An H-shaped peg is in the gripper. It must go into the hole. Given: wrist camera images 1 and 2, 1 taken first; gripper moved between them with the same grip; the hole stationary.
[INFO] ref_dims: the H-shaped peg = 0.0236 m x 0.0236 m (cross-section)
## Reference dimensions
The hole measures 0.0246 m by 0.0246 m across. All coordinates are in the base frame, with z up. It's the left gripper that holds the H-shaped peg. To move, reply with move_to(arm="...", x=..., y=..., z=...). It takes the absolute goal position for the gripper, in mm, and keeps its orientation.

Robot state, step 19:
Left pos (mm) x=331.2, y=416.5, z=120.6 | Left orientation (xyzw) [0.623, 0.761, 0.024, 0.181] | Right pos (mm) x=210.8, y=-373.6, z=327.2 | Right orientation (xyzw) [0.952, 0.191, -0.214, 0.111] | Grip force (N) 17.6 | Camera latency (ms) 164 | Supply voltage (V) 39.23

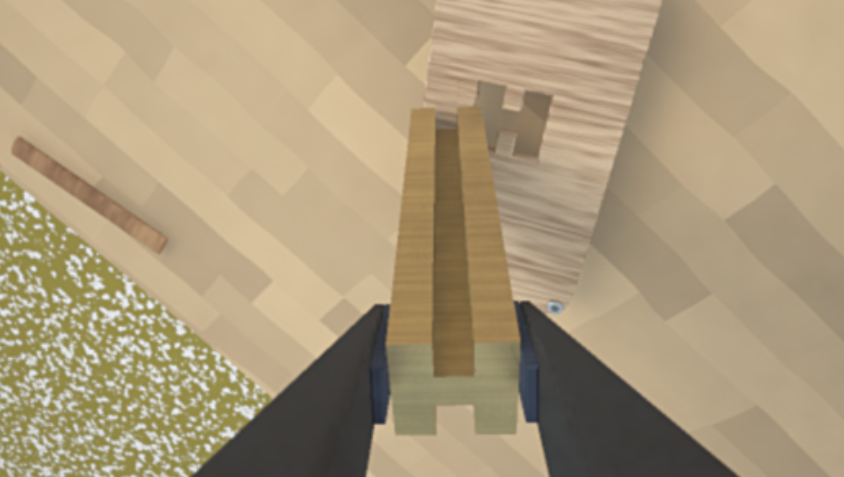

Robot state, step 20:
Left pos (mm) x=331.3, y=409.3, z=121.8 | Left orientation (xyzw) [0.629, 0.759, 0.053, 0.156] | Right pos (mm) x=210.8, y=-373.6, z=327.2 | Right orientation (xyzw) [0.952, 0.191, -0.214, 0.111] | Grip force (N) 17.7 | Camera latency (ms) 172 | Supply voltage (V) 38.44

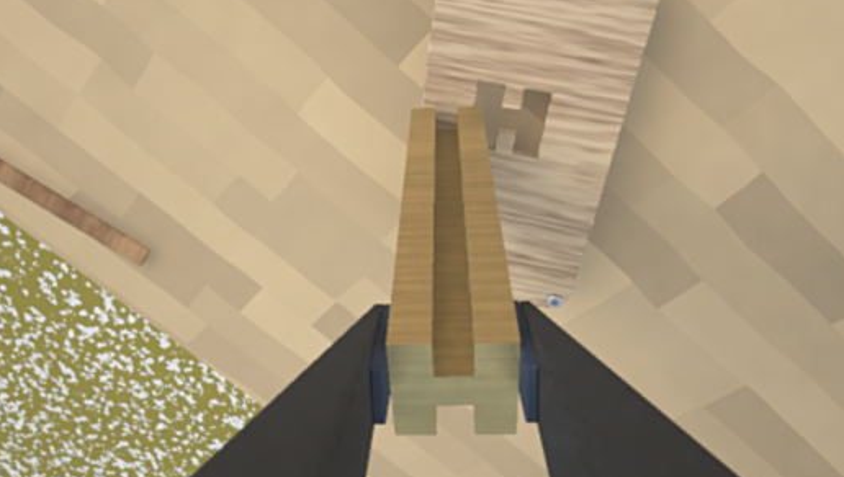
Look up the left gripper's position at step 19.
x=331.2, y=416.5, z=120.6
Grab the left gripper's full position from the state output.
x=331.3, y=409.3, z=121.8
